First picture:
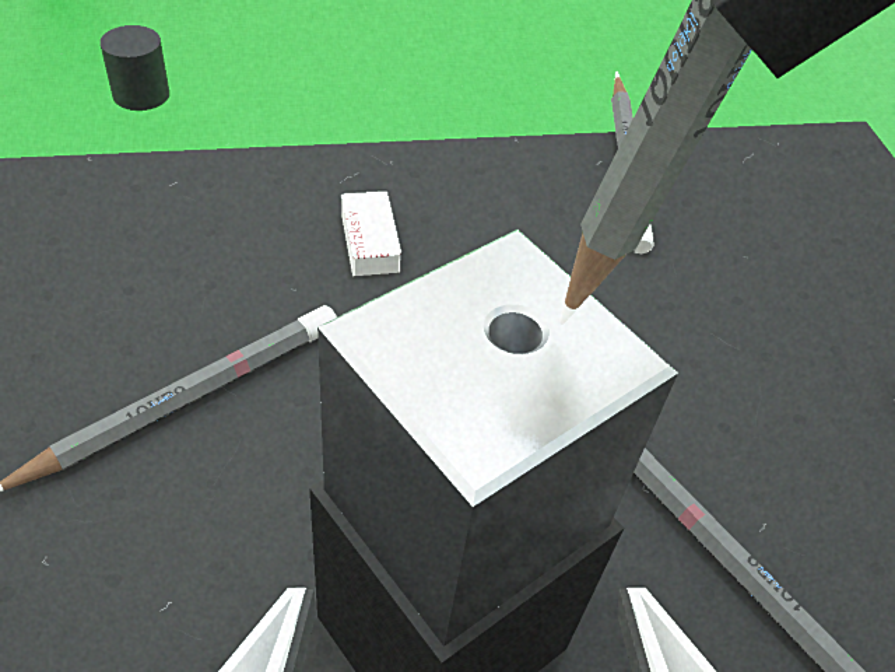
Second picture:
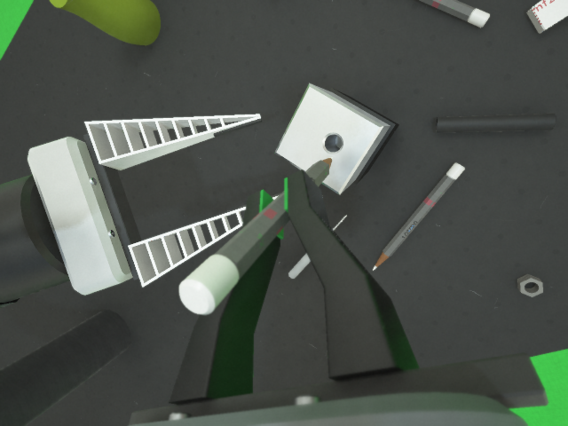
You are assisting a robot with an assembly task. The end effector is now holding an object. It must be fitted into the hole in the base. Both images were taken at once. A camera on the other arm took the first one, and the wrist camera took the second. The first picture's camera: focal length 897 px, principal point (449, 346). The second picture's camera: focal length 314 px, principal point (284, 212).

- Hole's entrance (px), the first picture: (516, 328)
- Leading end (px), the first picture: (561, 322)
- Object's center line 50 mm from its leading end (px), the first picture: (677, 108)
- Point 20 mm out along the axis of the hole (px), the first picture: (533, 251)
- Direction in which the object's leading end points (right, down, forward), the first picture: [-0.22, 0.58, 0.79]
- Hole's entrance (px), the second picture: (332, 143)
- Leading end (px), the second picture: (332, 157)
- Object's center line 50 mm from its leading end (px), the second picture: (304, 186)
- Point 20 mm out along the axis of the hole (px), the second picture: (324, 145)
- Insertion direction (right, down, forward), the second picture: [0.37, -0.25, 0.90]
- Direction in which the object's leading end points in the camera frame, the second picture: [0.37, -0.40, 0.84]
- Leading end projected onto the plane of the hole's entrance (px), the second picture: (334, 157)
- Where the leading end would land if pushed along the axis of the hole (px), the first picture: (557, 339)
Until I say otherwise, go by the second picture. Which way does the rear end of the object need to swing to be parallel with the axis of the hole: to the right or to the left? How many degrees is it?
Right, 1°
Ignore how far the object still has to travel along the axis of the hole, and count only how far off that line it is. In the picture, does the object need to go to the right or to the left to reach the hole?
It needs to go to the left.
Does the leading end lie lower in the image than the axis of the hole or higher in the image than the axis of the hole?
Lower
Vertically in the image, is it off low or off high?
Low
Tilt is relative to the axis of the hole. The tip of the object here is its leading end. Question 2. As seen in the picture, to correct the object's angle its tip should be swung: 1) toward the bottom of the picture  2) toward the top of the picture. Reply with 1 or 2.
1
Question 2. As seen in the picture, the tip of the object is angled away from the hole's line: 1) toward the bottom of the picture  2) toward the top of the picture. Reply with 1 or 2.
2
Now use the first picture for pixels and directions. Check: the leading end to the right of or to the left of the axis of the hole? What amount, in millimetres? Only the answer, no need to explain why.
Right, 7.8 mm
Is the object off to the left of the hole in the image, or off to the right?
It's off to the right.
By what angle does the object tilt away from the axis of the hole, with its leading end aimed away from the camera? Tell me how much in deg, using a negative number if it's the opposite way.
+2
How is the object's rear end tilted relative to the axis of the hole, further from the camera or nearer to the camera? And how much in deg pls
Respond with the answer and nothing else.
Nearer, 2°
